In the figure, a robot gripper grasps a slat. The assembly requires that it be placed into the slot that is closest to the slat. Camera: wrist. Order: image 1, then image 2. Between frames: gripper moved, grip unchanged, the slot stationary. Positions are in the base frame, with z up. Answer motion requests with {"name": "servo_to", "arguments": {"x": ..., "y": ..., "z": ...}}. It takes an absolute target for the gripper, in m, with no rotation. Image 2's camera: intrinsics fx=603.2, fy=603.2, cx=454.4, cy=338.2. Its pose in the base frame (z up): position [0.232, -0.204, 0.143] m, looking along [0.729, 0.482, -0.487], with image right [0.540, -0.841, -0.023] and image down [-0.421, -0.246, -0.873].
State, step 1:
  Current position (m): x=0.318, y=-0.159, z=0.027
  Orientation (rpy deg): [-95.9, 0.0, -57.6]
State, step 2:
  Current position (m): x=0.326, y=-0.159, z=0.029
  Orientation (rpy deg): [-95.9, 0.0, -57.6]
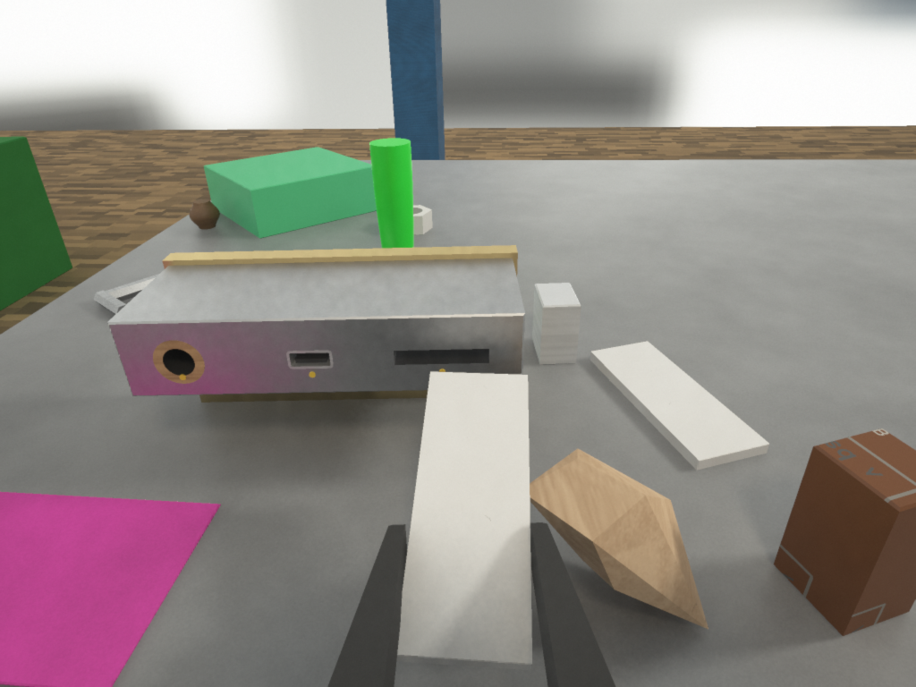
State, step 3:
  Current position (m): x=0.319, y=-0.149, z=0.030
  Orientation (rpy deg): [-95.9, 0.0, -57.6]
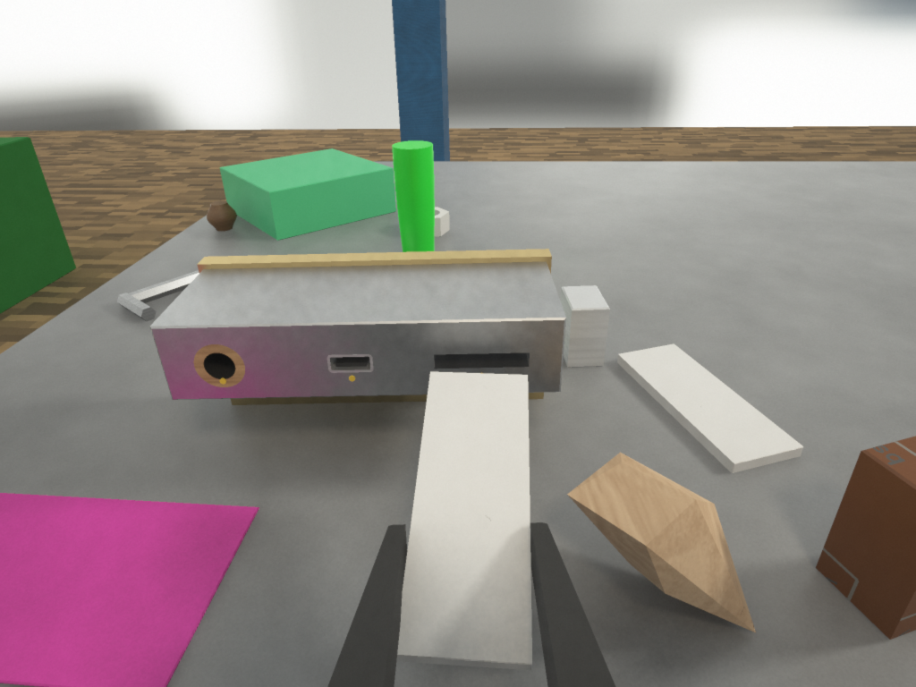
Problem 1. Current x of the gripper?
0.319 m

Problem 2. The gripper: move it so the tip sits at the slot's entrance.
{"name": "servo_to", "arguments": {"x": 0.327, "y": -0.145, "z": 0.030}}

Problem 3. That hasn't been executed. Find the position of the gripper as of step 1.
x=0.318, y=-0.159, z=0.027
